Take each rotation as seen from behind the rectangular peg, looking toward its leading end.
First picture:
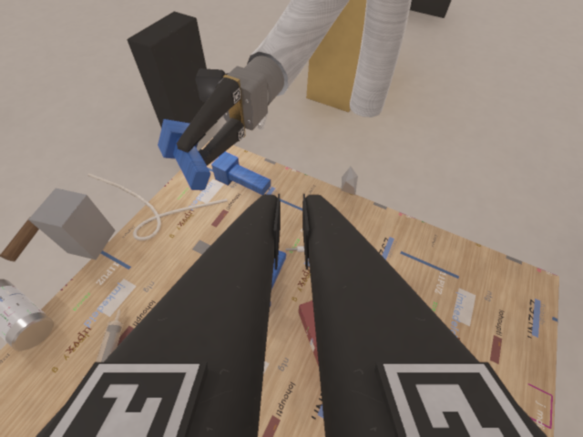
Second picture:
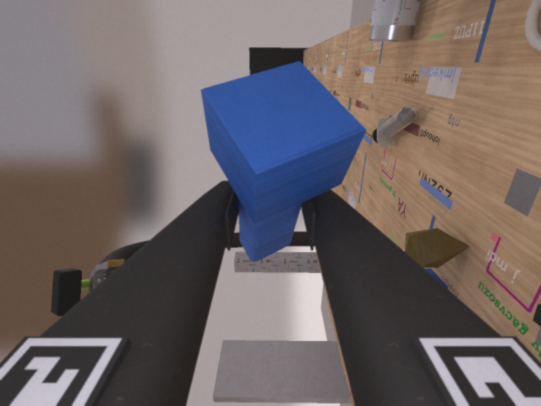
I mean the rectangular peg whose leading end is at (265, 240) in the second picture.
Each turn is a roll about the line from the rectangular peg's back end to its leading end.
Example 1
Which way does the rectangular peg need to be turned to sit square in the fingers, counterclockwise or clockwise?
clockwise
